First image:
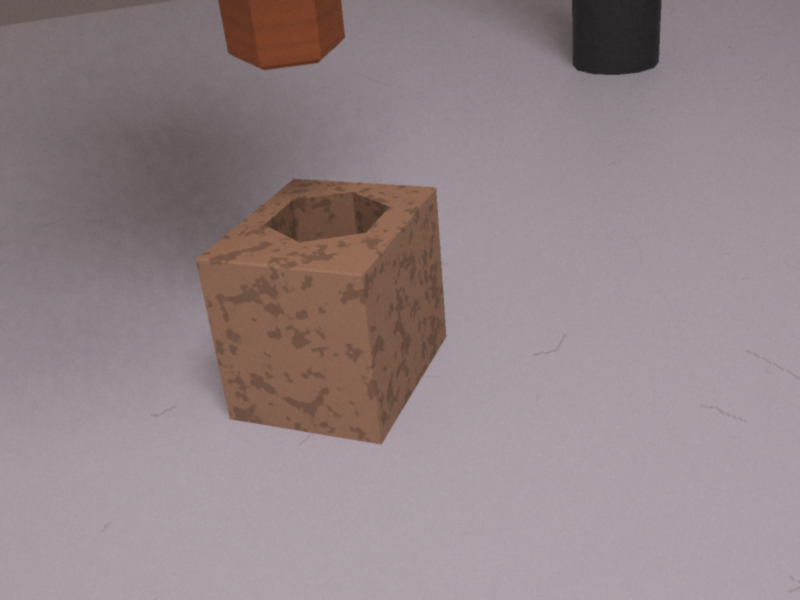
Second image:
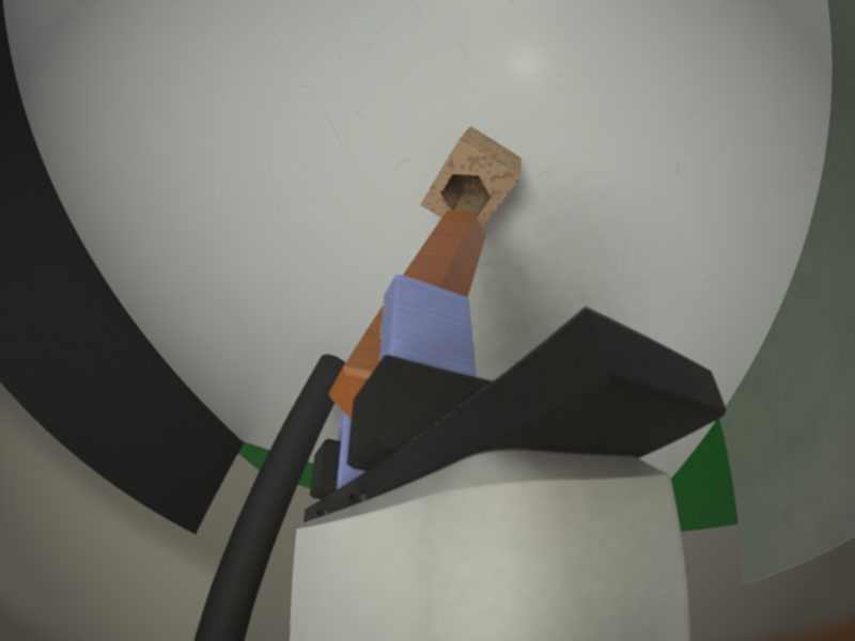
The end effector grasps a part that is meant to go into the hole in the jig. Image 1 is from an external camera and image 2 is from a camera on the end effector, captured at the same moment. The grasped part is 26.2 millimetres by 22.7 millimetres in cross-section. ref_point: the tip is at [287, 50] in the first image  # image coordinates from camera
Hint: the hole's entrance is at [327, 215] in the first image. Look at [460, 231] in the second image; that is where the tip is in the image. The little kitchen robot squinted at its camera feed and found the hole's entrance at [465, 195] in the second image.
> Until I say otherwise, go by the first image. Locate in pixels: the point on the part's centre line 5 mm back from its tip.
[284, 28]

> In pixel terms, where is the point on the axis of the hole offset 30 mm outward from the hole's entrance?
[311, 92]

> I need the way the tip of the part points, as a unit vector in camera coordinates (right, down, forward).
[0.07, 0.81, 0.58]

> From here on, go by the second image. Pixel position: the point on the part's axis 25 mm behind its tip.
[450, 252]

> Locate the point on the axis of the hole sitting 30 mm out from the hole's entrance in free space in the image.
[456, 216]

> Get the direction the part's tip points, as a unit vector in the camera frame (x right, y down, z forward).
[0.25, -0.57, 0.78]

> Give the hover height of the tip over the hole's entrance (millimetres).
39.2

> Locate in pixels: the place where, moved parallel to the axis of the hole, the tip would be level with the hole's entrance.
[471, 201]

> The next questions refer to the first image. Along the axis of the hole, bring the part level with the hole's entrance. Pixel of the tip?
[310, 212]

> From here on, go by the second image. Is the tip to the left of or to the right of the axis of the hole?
Right

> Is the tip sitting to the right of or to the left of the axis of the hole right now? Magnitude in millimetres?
4.8 mm right

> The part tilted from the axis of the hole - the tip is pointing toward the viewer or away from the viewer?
Away

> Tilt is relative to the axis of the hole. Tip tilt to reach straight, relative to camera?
7° toward the camera.

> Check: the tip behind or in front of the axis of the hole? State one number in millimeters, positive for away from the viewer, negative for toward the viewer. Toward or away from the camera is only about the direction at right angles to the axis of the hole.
2.2
